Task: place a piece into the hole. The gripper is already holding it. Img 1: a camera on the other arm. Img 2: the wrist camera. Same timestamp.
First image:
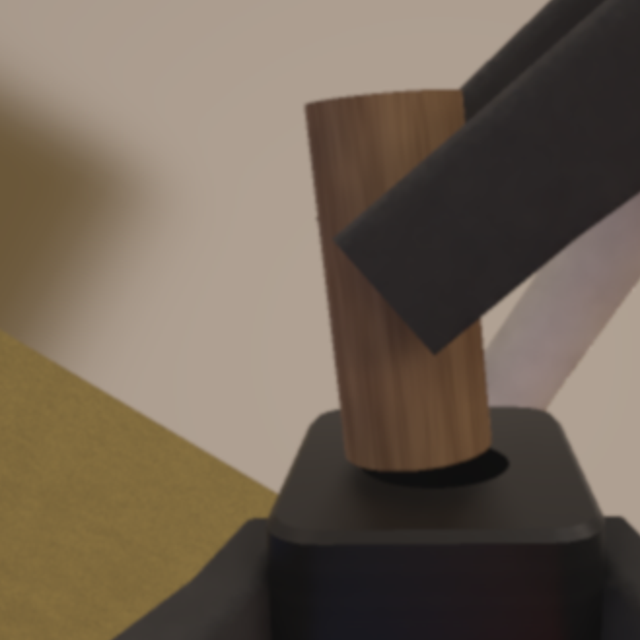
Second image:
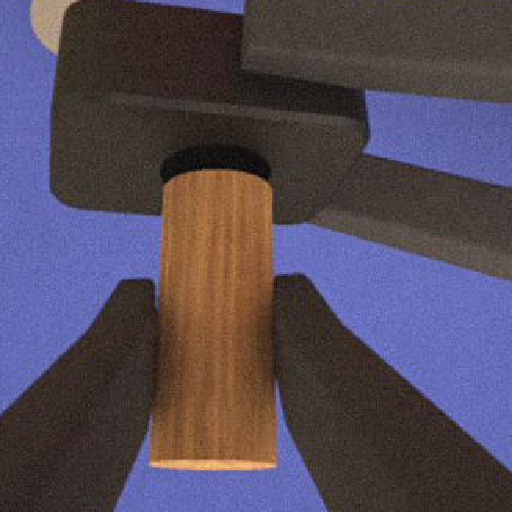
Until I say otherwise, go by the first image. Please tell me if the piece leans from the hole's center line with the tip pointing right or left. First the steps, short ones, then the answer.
Tip at (418, 446)
30 mm back along its center line: (392, 189)
If it were straight, that would be at (415, 188)
The difference has a component of 23.4 px left
At about 8.99 px/mm, that's 23.4 / 8.99 = 2.6 mm
Its back end leans asin(2.6 / 30) = 5° that way, so its tip points right
Answer: right
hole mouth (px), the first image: (435, 462)
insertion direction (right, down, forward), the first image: [0.00, 0.98, 0.21]
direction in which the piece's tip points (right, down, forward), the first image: [0.09, 0.97, 0.21]
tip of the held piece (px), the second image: (217, 192)
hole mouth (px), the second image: (215, 173)
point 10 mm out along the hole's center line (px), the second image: (216, 231)
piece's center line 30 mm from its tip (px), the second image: (214, 388)
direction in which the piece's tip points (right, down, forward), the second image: [0.01, -0.89, 0.46]
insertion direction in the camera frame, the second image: [-0.02, -0.85, 0.53]
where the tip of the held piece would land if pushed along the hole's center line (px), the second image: (217, 179)
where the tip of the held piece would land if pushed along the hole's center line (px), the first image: (418, 464)
